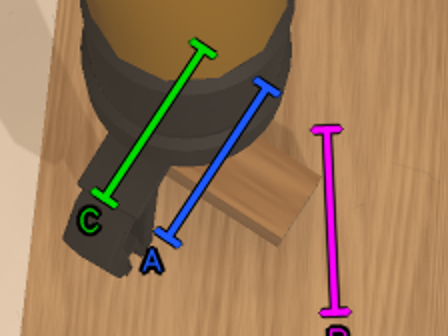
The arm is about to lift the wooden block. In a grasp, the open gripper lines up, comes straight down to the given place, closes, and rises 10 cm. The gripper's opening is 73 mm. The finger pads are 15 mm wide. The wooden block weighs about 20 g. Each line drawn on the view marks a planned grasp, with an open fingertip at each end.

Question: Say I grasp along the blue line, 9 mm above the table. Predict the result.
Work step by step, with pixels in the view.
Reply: Open fingertips: (167, 237) and (266, 87)
Way in: clear.
The fingers overlap it by 11 mm from their tips.
Width at the pads: 28 mm
Once gripped, the pads press on it head-on.
Weight: about 20 g
Center of mass: (238, 173), 9 mm horizontally from the middle of where it's gripped
The pads can hold that.
Answer: It's held firmly, and lifts cleanly.
